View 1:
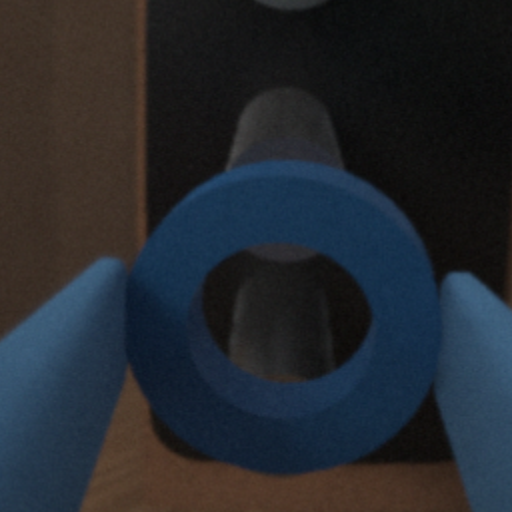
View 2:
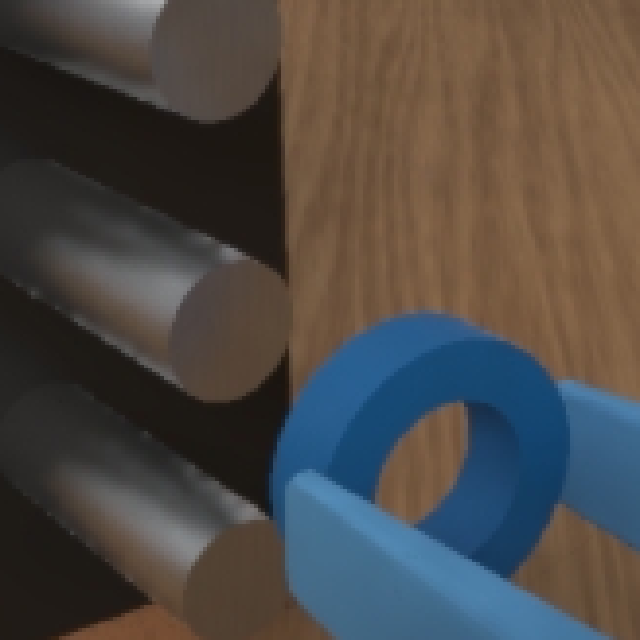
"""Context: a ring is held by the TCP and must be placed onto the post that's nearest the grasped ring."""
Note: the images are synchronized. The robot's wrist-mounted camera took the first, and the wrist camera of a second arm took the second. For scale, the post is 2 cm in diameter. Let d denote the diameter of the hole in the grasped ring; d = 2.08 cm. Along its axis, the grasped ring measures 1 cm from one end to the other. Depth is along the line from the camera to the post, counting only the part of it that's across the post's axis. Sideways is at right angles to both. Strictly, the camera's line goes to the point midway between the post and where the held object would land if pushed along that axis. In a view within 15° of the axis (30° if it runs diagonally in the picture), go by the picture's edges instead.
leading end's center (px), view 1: (287, 304)
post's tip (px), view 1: (285, 200)
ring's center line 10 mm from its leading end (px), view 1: (280, 331)
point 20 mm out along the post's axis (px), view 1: (285, 237)
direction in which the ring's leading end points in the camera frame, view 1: [0.08, -0.07, 0.99]
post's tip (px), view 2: (232, 331)
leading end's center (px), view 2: (398, 454)
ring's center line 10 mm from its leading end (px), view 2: (447, 485)
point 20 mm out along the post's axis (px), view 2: (322, 382)
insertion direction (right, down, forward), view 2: [-0.48, -0.31, 0.82]
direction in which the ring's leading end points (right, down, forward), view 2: [-0.40, -0.30, 0.86]
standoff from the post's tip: 34.8 mm
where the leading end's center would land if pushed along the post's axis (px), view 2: (234, 359)
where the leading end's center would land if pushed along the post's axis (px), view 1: (286, 226)

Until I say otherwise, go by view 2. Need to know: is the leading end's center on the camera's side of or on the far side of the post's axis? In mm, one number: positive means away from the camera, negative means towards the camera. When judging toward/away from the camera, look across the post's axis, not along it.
2.8

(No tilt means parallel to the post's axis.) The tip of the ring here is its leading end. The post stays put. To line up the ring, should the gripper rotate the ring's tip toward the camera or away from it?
Rotate the tip 5° toward the camera.

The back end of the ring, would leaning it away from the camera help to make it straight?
Yes

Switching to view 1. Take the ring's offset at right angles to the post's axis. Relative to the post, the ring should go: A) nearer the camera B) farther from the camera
A

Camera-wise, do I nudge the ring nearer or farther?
nearer

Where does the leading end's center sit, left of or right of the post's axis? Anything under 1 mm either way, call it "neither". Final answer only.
neither

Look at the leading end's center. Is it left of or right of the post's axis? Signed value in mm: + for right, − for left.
0.1
